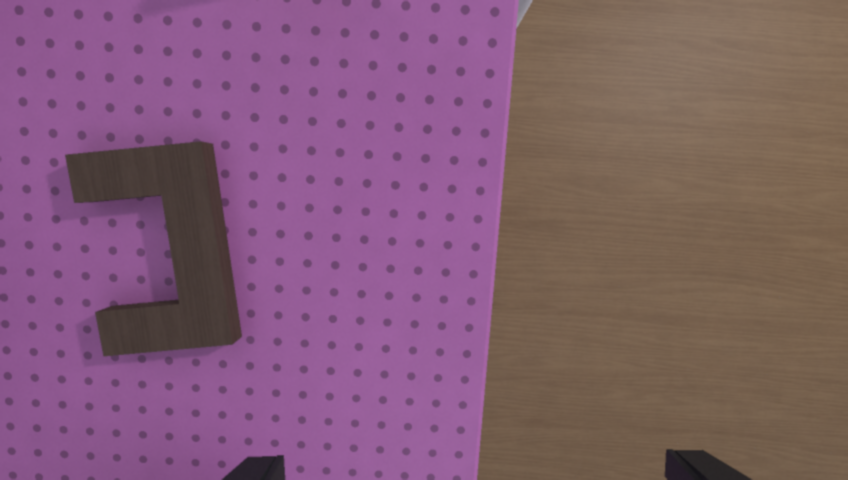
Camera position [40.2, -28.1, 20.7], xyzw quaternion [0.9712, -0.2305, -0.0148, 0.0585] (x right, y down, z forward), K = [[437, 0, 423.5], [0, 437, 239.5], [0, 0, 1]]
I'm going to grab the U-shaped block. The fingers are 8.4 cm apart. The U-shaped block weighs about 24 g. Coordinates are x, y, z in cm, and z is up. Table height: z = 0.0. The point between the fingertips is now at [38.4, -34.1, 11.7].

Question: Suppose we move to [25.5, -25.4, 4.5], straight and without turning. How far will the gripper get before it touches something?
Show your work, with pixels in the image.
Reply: Path of the gripper's tip: [474, 465] to [48, 297]
Height above the table: 11.7 cm to 4.5 cm
Nothing is in the way.
Answer: All the way

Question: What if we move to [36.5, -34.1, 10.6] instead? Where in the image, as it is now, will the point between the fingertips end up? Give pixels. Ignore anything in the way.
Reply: [398, 470]

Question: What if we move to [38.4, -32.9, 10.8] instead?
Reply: [449, 403]

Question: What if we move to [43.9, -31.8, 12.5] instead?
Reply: [687, 273]

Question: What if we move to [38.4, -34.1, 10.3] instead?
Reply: [468, 430]
